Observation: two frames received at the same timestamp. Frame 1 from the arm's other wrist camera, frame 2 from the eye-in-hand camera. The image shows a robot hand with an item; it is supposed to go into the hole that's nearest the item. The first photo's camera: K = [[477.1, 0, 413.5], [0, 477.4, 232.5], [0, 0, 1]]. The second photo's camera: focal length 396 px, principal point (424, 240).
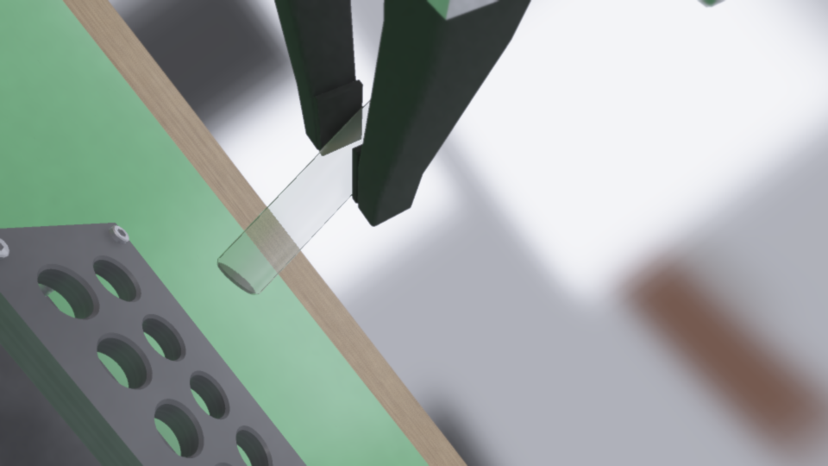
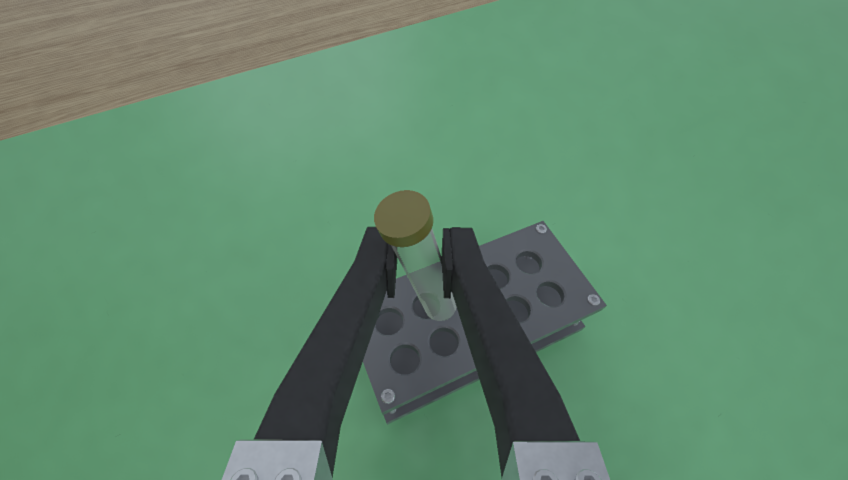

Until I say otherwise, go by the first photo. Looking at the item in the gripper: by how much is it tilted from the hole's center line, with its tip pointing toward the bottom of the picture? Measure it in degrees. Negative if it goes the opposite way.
11
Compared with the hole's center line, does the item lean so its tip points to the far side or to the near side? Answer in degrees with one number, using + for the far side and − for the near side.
-5
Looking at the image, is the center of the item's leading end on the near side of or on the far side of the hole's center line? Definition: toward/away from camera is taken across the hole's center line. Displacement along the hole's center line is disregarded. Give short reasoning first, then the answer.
The first photo: tip at (236, 278), hole at (125, 360)
The second photo: tip at (440, 306), hole at (444, 341)
Let g be the gap along the axis, d the offset away from the first photo's camera, and s the offset downward in the first photo
s ≈ -0.4 mm
In the first photo it looks 31.7 mm out along the axis: 0.86 g + 0.51 d = 31.7
In the second photo it looks -4.3 mm across the axis (right is positive): -0.63 d + 0.78 s = -4.3
Solving: g = 33.1 mm, d = 6.3 mm
=> Far side
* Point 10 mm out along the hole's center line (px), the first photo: (157, 337)
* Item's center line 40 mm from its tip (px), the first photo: (337, 172)
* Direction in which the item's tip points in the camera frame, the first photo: [-0.67, 0.74, -0.09]
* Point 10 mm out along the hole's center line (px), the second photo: (445, 334)
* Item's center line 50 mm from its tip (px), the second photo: (418, 253)
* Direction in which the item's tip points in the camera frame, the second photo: [0.20, 0.52, 0.83]
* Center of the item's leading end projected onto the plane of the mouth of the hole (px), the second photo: (437, 331)
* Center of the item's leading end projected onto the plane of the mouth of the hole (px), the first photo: (136, 351)
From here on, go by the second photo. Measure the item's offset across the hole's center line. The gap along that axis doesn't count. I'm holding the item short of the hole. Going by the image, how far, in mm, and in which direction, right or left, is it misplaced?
4.1 mm, left
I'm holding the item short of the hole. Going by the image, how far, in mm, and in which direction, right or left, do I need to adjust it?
4.1 mm, right
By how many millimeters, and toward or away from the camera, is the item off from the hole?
4.8 mm away from the camera.
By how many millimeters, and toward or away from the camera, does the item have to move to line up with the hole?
4.8 mm toward the camera.
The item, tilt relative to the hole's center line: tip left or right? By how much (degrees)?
Right, 12 degrees
